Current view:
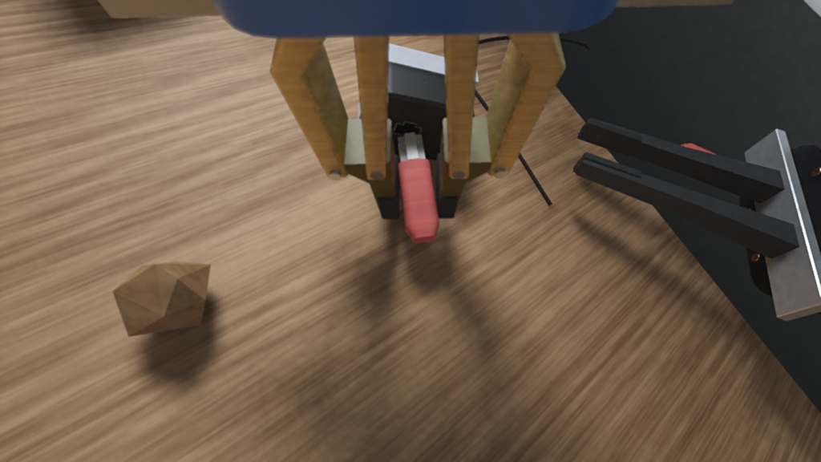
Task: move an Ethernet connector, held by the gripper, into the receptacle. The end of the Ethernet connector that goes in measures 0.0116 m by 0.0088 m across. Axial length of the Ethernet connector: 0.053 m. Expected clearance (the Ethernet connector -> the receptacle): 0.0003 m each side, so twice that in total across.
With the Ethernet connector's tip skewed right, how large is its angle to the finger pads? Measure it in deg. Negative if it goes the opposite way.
-7.0

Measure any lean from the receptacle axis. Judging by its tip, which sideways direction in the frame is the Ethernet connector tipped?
Left

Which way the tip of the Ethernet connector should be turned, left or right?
It should be turned to the right.

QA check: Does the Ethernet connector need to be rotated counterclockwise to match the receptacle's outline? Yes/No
No

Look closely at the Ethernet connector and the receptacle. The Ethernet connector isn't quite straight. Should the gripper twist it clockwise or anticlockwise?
clockwise

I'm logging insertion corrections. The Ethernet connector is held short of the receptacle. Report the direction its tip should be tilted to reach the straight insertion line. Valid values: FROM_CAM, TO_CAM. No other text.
FROM_CAM

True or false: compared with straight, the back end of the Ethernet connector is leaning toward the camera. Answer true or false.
false

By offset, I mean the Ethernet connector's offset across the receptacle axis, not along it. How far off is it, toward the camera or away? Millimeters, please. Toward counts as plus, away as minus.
-4 mm

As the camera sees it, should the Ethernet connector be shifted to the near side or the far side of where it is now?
the near side

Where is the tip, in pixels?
(409, 139)

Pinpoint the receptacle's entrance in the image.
(407, 130)

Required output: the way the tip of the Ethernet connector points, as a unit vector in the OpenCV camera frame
[-0.12, -0.92, 0.36]

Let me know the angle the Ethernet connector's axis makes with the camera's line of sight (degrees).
54.8

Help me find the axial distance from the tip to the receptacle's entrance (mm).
2

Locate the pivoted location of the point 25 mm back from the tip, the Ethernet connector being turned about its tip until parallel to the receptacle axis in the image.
(411, 183)

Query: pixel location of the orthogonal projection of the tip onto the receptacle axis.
(407, 134)

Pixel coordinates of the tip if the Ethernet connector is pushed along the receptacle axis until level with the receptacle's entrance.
(409, 135)
